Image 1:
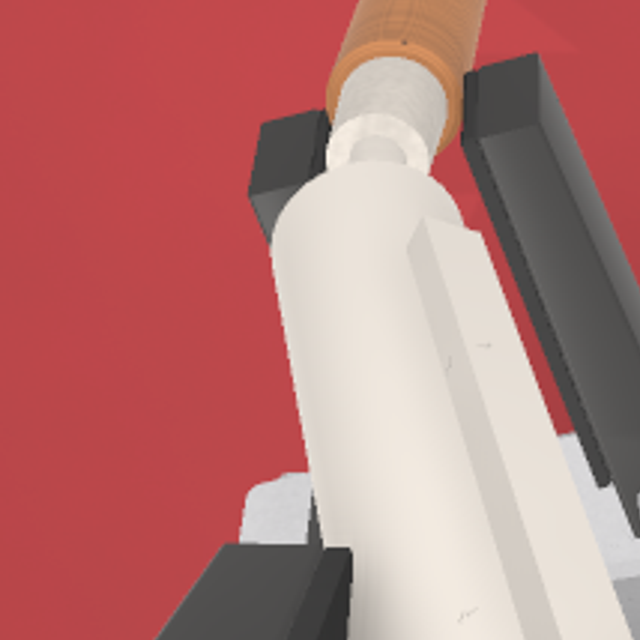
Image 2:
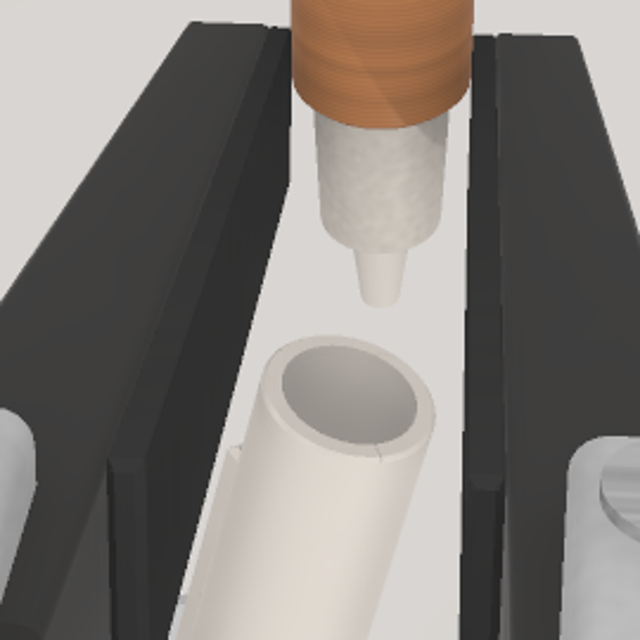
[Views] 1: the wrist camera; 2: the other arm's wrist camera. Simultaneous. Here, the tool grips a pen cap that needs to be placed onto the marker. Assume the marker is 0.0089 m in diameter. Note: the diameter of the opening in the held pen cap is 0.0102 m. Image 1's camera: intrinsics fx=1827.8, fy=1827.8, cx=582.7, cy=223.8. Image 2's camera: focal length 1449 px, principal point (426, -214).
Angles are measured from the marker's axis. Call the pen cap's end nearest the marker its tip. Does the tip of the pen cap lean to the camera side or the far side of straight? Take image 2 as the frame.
It leans to the far side, by 7°.

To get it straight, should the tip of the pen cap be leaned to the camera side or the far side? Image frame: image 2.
Lean it 7° to the camera side.

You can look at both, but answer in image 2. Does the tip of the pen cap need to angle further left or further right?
Further left

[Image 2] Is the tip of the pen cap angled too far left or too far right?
Too far right

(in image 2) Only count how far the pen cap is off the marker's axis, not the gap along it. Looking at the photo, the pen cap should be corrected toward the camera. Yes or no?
Yes

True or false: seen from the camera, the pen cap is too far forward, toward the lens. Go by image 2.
False
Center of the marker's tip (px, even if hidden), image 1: (366, 201)
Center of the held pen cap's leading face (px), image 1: (367, 243)
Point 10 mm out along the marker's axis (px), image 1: (347, 266)
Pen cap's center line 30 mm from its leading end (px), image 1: (444, 527)
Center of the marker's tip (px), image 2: (380, 293)
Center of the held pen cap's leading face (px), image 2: (349, 392)
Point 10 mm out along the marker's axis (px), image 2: (379, 403)
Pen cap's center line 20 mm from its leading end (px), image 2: (286, 607)
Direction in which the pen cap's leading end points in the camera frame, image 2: [0.26, -0.93, -0.26]
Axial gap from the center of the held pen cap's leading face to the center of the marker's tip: 0.0111 m
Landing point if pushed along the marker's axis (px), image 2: (349, 273)
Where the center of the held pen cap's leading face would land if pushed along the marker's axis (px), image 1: (387, 172)

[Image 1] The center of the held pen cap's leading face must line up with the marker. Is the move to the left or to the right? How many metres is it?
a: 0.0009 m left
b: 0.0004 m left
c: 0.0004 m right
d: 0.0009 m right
a

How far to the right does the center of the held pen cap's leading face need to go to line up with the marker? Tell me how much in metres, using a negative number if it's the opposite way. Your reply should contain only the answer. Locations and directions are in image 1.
-0.0009
